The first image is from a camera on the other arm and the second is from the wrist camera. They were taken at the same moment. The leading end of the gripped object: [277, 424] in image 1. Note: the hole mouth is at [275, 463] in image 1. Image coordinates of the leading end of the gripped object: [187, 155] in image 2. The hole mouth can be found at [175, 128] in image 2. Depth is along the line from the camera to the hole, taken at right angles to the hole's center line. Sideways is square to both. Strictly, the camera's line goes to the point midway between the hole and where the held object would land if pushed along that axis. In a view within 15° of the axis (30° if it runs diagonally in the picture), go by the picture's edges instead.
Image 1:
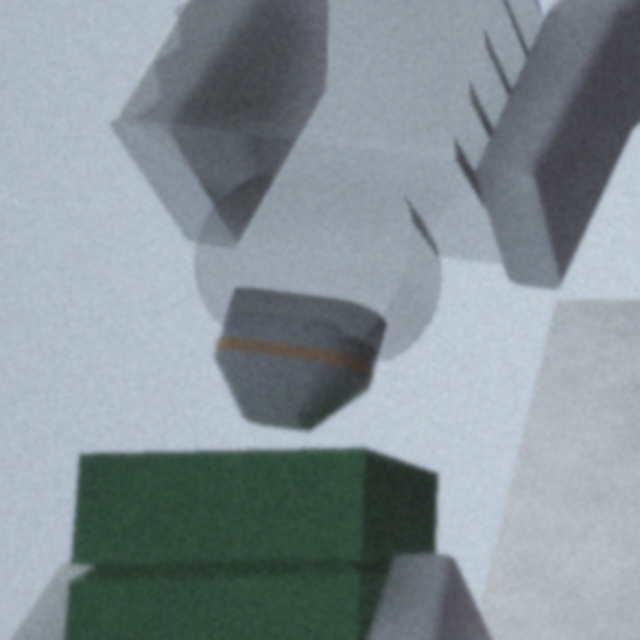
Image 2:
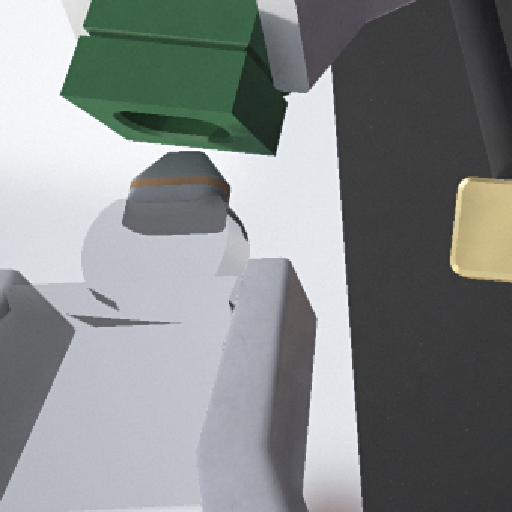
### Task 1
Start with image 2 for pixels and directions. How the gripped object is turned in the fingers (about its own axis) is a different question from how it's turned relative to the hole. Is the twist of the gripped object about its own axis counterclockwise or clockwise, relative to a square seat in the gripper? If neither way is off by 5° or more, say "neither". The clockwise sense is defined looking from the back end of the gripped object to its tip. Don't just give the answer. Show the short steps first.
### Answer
Across its tip, its midline runs from [167, 156] to [207, 154]
Square in the fingers, that would run from [167, 156] to [207, 154]
So it's rolled about 0°
So: neither
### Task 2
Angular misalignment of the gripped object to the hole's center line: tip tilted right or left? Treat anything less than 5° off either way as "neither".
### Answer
neither
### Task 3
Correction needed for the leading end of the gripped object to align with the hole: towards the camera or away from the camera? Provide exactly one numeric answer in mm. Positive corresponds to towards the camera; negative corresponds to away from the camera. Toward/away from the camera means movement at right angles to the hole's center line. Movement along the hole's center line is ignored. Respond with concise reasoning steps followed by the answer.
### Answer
Image 2: tip at [187, 155], hole at [175, 128]
Image 1: tip at [277, 424], hole at [275, 463]
Let g be the gap along the axis, d the offset away from image 2's camera, and s the offset to the right in image 2
s ≈ 2.3 mm
In image 2 it looks 3.2 mm out along the axis: 0.96 g + 0.29 d = 3.2
In image 1 it looks 0.0 mm across the axis (right is positive): -0.85 d + 0.53 s = 0.0
Solving: g = 2.9 mm, d = 1.4 mm
So: 1.4
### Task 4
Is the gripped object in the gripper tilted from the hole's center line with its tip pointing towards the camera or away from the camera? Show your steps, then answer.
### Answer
If it were straight, the gripped object would be seen about 75° from end-on
It's seen about 64° from end-on
Its back end leans 75 - 64 = 11° towards the camera, so its tip points away from the camera
So: Away
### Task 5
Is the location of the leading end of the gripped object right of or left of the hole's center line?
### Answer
Right
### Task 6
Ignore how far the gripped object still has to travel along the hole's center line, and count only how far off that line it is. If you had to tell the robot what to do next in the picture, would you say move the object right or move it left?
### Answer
I'd say move it left.
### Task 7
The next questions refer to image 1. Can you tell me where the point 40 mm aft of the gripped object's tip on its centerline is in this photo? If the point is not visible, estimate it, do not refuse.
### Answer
[397, 23]
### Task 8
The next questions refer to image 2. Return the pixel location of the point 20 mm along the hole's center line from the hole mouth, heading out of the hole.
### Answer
[135, 272]
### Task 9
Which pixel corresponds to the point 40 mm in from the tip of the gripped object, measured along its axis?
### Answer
[130, 463]
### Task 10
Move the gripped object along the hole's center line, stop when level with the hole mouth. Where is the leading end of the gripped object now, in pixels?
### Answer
[192, 135]
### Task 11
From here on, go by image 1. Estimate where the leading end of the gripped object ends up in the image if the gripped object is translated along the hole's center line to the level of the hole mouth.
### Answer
[275, 459]
